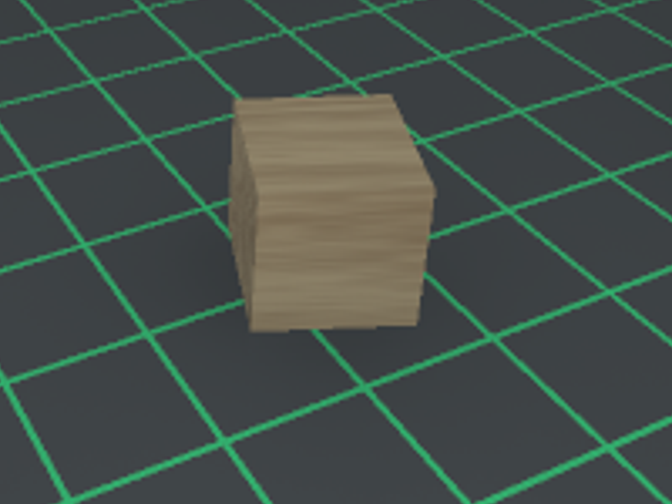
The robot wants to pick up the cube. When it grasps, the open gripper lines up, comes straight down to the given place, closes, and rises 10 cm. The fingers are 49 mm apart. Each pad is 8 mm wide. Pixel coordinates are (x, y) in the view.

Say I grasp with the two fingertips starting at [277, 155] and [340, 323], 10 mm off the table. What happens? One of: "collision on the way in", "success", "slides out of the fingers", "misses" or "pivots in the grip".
success
